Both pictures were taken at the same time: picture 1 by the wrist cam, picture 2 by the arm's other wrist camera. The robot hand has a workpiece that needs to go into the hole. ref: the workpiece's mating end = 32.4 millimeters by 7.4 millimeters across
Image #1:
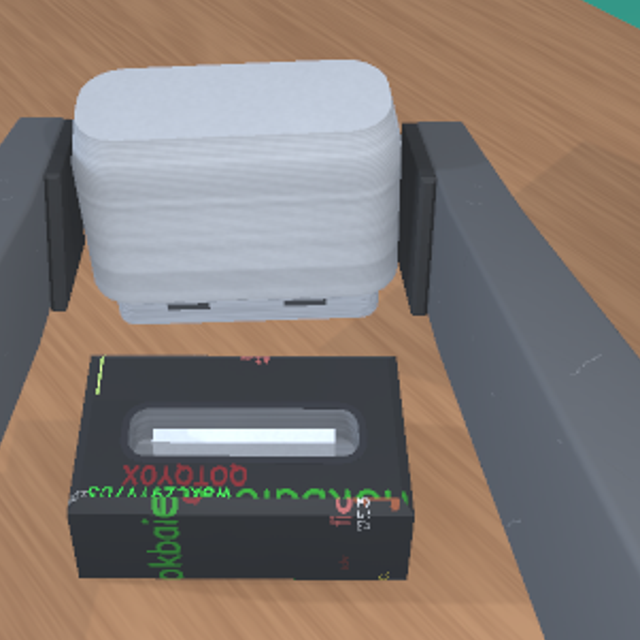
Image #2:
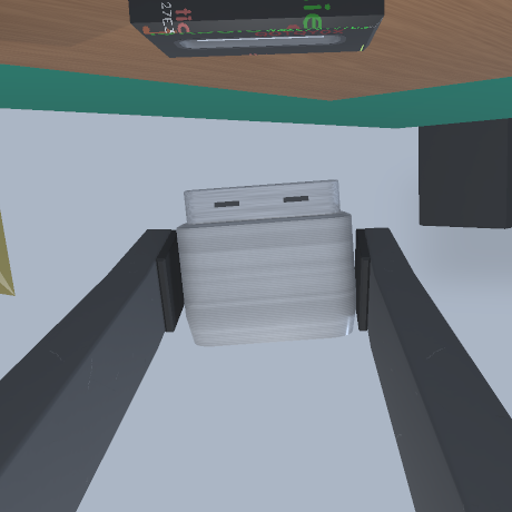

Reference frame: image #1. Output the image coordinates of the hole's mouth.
[243, 432]
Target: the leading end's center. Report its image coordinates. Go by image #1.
[248, 299]
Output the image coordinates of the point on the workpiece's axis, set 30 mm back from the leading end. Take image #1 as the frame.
[233, 116]
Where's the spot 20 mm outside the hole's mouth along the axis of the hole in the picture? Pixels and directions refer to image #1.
[240, 340]
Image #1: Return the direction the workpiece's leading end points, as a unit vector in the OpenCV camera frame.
[0.06, 0.81, 0.58]
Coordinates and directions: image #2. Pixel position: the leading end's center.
[261, 185]
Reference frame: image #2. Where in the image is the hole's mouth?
[260, 42]
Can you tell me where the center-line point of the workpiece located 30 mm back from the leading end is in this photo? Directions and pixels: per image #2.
[273, 322]
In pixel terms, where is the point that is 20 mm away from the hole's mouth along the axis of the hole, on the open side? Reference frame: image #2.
[265, 141]
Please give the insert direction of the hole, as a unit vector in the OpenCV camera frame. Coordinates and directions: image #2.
[-0.04, -0.99, -0.16]
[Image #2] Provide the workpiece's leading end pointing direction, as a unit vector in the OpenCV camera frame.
[-0.07, -0.98, -0.16]
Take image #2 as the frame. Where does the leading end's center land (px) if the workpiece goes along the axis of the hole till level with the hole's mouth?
[254, 41]
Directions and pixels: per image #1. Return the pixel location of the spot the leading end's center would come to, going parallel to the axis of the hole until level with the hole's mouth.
[252, 436]
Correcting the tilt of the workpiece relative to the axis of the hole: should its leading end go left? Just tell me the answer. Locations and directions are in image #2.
No
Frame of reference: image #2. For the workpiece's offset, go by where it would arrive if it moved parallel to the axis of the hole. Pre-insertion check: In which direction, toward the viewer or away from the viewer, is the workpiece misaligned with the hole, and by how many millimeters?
Toward the viewer, 0.7 mm
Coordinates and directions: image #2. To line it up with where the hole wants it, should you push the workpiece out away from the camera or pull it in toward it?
Push out
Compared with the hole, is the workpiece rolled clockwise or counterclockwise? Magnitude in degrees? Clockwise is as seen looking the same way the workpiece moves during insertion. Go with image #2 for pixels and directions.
Counterclockwise, 1 degree
